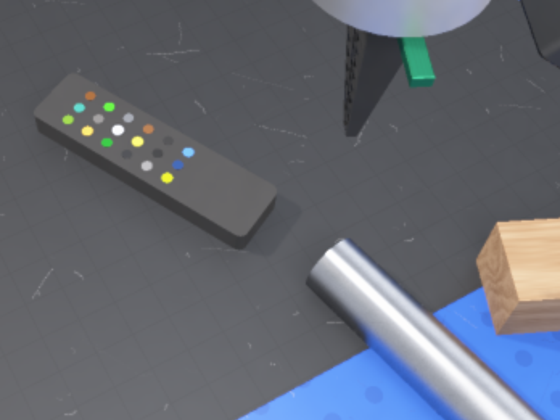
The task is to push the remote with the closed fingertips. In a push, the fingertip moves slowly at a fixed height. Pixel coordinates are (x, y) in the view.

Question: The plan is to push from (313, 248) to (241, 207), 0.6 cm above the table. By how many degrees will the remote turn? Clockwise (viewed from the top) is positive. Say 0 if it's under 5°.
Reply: 0
